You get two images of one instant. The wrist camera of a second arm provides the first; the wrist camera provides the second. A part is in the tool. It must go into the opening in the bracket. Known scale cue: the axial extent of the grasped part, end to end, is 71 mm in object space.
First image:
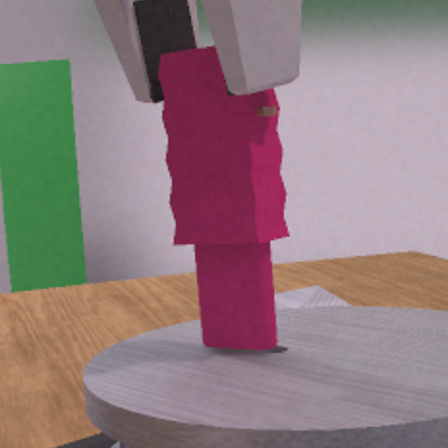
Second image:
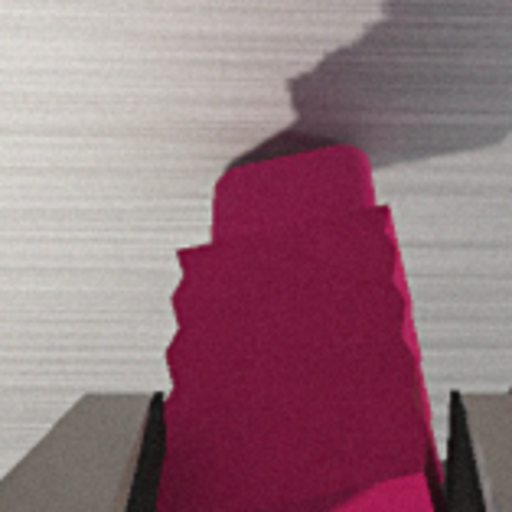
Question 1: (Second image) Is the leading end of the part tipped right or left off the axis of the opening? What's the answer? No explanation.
Left

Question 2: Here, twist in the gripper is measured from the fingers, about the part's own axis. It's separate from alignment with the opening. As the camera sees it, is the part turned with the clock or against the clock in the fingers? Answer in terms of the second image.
against

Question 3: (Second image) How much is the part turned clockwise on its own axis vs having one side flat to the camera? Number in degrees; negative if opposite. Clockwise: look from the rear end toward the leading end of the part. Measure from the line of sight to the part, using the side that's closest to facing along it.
-11

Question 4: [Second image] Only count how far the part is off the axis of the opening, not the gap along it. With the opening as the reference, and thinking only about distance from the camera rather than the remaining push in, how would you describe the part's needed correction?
Further from the camera

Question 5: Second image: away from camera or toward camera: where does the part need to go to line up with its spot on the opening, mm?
away from camera, 5.0 mm

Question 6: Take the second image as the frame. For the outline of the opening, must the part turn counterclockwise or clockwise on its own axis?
Clockwise

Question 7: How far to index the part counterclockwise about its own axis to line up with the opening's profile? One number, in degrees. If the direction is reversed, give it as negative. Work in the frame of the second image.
-13
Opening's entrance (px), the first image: (254, 345)
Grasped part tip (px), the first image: (239, 345)
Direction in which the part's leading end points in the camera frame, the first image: [0.08, 0.97, 0.22]
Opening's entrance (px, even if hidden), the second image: (293, 207)
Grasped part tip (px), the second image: (292, 176)
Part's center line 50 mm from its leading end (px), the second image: (302, 408)
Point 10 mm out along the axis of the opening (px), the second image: (292, 244)
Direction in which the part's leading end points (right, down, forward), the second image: [-0.11, -0.47, 0.88]
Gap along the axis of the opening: 1.1 mm
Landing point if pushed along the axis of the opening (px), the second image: (292, 172)
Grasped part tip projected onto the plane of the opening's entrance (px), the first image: (240, 350)
